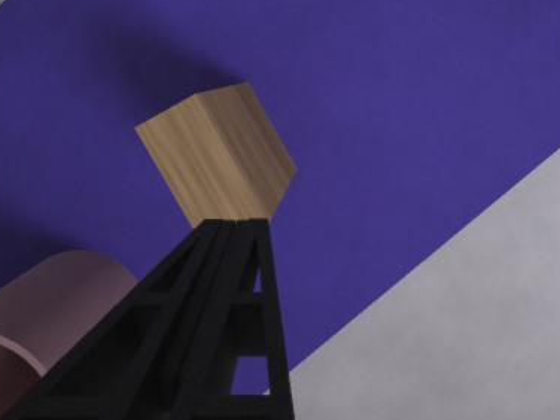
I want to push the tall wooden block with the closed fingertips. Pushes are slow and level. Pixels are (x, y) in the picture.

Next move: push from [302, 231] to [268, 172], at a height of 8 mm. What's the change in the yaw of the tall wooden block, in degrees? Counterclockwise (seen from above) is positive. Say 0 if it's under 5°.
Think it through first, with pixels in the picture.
In the picture, it goes mostly up.
The center of mass is at [232, 152]. Projected to the push's height, it's at [249, 138].
The push's line passes through the center of mass.
Pushing up, through the center of mass, slides it with almost no turn.
Answer: 0
